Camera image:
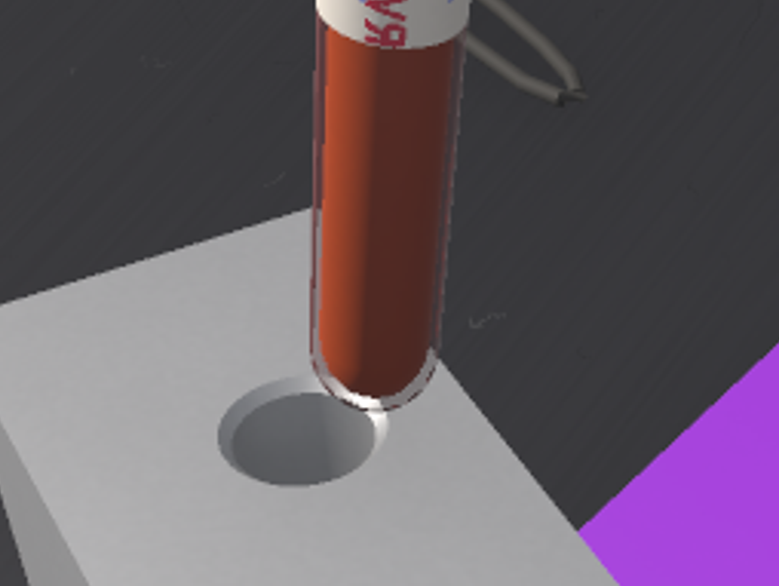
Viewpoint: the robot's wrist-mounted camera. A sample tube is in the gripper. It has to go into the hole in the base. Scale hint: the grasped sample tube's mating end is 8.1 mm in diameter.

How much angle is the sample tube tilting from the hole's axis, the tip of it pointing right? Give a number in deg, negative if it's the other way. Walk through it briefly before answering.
Tip at [371, 395]
20 mm back along its center line: [386, 121]
If it were straight, that would be at [338, 115]
The difference has a component of 46.5 px right
At about 17.81 px/mm, that's 46.5 / 17.81 = 2.6 mm
Its tail end leans asin(2.6 / 20) = 7° that way, so its tip points left
Final answer: -7
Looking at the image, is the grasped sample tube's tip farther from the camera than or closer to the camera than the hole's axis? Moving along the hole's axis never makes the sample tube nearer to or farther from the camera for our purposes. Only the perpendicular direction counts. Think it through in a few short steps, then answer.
Tip at [371, 395], hole at [302, 429]
Gap along the axis ≈ 3.1 mm
Pushed straight in, it lands at [376, 432]
Its miss has a component of 12.0 px closer to the camera
Scale that way ≈ 9.94 px/mm
Offset = 12.0 / 9.94 = 1.2 mm
Final answer: closer
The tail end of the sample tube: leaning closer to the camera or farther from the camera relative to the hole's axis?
closer
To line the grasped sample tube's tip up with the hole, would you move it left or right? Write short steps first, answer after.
Tip at [371, 395], hole at [302, 429]
Gap along the axis ≈ 3.1 mm
Pushed straight in, it lands at [376, 432]
Its miss has a component of 72.2 px right
Scale that way ≈ 15.4 px/mm
Offset = 72.2 / 15.4 = 4.7 mm
Final answer: left
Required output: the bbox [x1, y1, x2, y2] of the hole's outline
[230, 383, 375, 477]
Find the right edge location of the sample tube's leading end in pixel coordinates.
[400, 395]
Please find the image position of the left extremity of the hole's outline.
[230, 438]
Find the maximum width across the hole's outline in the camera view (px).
145 px
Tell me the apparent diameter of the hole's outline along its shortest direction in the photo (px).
93 px
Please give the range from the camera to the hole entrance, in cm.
13.2 cm
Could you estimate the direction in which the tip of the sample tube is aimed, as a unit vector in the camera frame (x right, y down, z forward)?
[-0.12, 0.64, 0.76]
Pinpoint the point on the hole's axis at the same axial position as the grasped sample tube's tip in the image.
[296, 392]
